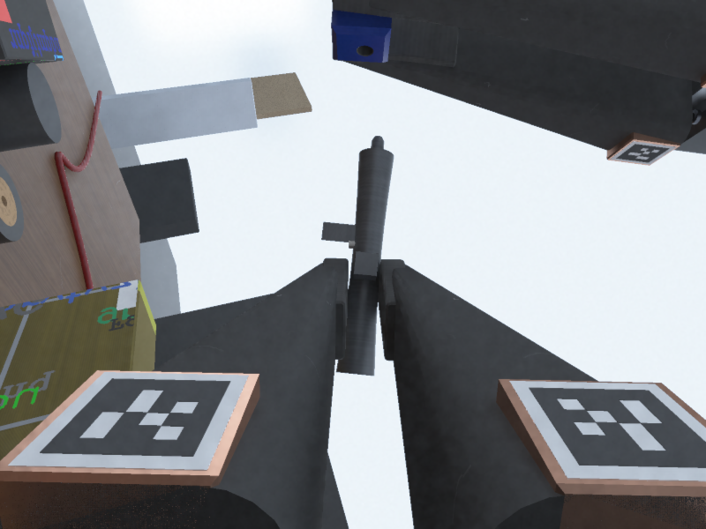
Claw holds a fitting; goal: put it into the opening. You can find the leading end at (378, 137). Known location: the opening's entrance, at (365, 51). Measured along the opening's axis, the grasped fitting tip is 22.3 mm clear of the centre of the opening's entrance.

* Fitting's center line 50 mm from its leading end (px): (363, 288)
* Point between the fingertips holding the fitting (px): (363, 281)
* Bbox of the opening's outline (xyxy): [357, 46, 372, 55]
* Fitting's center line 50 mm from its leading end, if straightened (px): (370, 288)
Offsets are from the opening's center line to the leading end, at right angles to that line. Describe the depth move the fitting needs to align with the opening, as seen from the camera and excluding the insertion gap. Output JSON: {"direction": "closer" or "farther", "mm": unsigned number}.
{"direction": "closer", "mm": 13.1}
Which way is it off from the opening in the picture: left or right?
Right
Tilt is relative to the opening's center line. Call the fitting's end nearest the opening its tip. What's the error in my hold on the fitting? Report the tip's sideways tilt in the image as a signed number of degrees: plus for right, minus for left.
2°
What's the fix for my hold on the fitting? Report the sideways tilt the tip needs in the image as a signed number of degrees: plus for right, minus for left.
-2°
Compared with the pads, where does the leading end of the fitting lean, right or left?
Right
